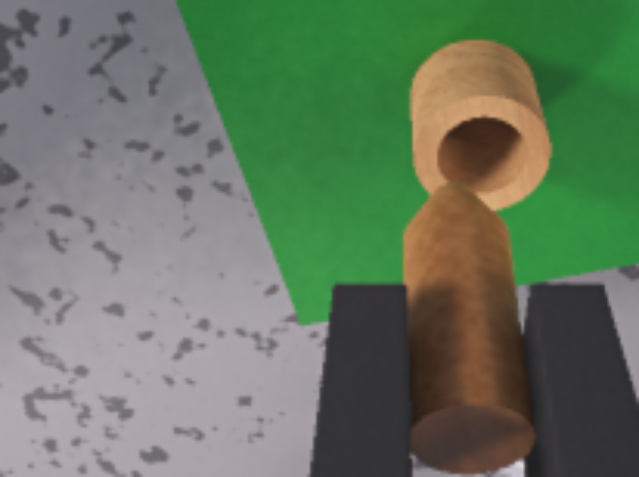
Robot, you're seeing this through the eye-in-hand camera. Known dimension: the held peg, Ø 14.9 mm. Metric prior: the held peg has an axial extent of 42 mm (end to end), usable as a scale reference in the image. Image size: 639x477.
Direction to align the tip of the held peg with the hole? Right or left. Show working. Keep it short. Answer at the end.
Tip at [452, 197], hole at [481, 156]
Gap along the axis ≈ 21.2 mm
Pushed straight in, it lands at [445, 124]
Its miss has a component of 32.4 px left
Scale that way ≈ 6.07 px/mm
Offset = 32.4 / 6.07 = 5.3 mm
So: right

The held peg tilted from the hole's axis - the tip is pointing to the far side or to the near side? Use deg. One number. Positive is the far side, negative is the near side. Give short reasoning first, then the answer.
If it were straight, the held peg would be seen about 34° from end-on
It's seen about 43° from end-on
Its rear end leans 43 - 34 = 9° to the far side, so its tip points to the near side
So: -9

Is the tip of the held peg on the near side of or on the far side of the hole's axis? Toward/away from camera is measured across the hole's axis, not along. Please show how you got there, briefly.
Tip at [452, 197], hole at [481, 156]
Gap along the axis ≈ 21.2 mm
Pushed straight in, it lands at [445, 124]
Its miss has a component of 36.0 px to the near side
Scale that way ≈ 5.16 px/mm
Offset = 36.0 / 5.16 = 7.0 mm
So: near side

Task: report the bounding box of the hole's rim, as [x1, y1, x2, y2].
[436, 117, 527, 193]

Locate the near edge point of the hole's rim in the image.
[477, 117]

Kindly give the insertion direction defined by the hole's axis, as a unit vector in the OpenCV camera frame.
[0.00, -0.59, 0.81]

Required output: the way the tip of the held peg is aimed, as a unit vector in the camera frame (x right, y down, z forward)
[0.00, -0.70, 0.71]

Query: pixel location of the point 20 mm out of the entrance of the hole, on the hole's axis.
[492, 226]

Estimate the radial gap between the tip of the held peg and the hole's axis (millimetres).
8.8 mm
